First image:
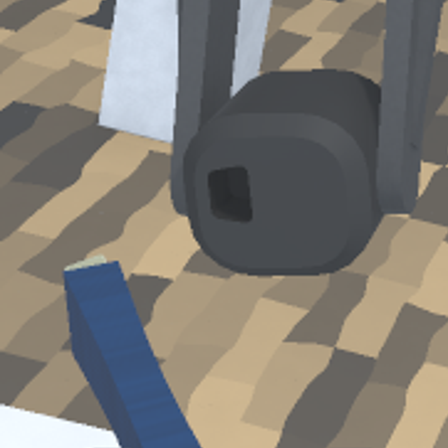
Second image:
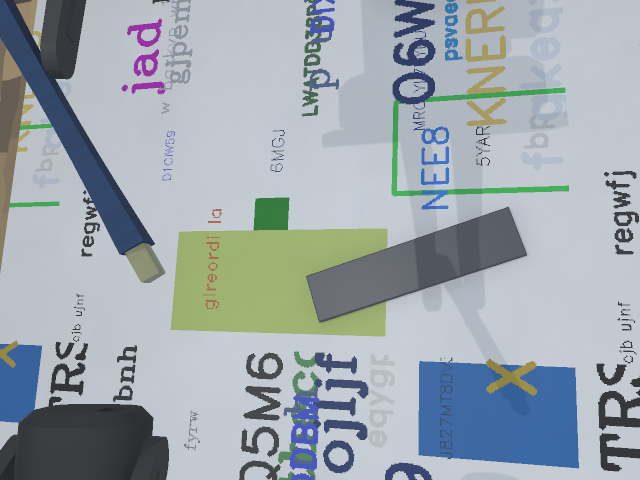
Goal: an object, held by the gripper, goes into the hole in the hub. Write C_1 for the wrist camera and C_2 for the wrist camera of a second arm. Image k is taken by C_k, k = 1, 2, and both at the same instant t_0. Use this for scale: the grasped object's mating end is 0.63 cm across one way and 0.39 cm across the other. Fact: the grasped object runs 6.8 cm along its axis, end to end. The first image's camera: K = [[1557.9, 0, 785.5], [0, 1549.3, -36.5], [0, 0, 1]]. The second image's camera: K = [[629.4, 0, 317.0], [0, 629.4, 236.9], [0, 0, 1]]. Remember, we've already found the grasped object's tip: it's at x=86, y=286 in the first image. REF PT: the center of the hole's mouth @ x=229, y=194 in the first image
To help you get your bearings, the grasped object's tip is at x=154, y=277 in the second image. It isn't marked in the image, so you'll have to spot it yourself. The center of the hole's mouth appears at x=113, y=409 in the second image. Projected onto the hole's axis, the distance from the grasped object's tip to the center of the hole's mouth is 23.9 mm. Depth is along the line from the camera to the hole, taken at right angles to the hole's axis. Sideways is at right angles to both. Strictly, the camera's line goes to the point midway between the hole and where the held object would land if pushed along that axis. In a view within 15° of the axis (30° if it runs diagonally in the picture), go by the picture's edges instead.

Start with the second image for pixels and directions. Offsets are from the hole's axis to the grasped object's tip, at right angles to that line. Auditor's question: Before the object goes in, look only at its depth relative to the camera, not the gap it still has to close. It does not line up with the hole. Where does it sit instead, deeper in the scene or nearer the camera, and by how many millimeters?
Nearer the camera, 2.2 mm
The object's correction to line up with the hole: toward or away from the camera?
Away
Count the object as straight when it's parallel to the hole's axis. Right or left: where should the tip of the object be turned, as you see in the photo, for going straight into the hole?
left
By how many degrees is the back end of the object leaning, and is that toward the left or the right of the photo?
31.4°, toward the left.
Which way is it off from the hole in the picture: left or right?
Right
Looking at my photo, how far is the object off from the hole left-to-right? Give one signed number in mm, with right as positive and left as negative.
+5.7 mm
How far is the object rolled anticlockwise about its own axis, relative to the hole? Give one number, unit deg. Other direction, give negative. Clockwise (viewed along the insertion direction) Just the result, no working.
-0.7
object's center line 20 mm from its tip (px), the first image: x=118, y=359
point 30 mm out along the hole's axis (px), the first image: x=122, y=320
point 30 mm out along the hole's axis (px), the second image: x=124, y=245
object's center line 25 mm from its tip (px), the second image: x=89, y=163
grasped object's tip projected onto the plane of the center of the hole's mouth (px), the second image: x=147, y=410
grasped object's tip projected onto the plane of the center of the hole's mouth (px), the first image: x=176, y=191
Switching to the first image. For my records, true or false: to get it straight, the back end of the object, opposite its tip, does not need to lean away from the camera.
False
